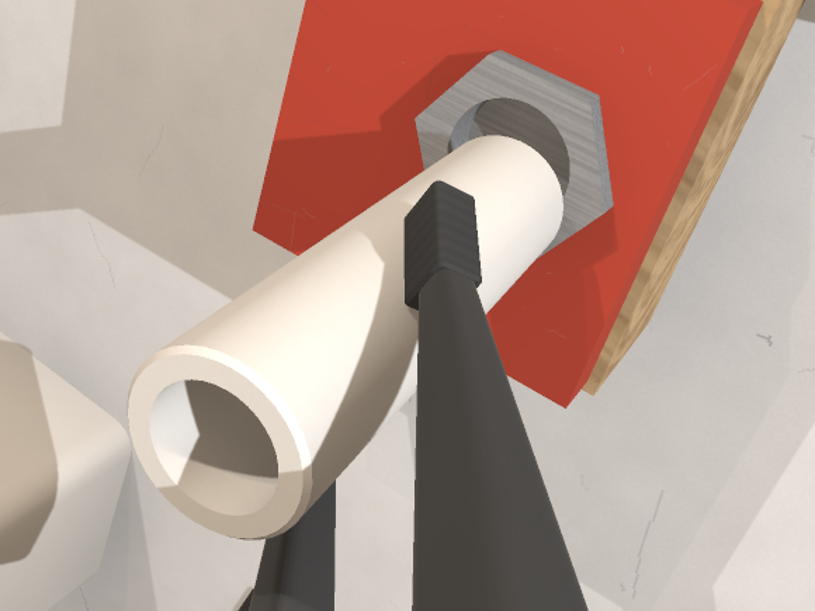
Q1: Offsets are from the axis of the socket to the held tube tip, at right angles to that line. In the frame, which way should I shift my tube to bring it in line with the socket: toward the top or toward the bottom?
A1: top
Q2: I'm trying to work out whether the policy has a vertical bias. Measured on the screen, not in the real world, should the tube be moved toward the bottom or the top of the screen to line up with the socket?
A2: Top
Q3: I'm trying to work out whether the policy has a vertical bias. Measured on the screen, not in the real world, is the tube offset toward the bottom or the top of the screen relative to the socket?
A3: Bottom
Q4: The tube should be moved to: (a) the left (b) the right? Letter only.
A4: a
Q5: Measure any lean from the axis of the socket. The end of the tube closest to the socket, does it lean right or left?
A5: It leans left.
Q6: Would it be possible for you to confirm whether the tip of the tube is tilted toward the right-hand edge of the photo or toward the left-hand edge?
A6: It is tilted toward the left-hand edge.
